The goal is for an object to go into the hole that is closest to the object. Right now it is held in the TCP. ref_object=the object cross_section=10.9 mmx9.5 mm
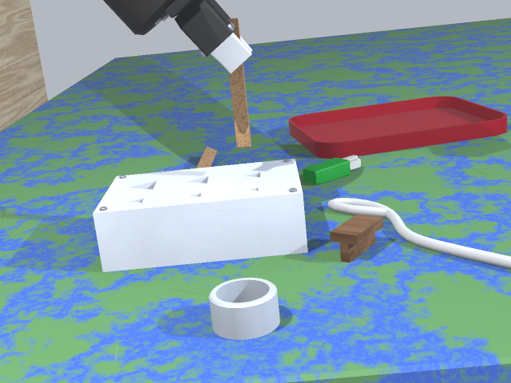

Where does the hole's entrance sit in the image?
(254, 175)

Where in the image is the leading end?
(246, 146)

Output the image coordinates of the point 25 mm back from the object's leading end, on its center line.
(242, 108)

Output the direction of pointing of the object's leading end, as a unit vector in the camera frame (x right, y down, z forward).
[0.10, 0.98, 0.19]

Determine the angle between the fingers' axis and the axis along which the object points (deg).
37

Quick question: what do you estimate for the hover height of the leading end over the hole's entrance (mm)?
19

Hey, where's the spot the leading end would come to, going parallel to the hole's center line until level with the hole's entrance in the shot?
(249, 174)

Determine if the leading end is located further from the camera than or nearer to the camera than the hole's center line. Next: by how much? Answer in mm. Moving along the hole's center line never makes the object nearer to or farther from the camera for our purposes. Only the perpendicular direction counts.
Unclear from this view: probably between 4 mm nearer and 7 mm further. A closer look or another angle would help.

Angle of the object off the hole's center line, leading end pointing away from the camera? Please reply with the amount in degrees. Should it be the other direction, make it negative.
-6

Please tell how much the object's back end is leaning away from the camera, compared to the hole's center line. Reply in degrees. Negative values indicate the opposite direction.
+6

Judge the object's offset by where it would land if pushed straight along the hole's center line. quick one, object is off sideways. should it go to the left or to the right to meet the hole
to the right

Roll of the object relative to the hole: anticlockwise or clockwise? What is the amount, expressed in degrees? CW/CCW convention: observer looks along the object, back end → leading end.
Hard to tell from this view: somewhere between 5° clockwise and 24° anticlockwise. A closer look or another angle would help.

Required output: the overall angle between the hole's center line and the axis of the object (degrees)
6
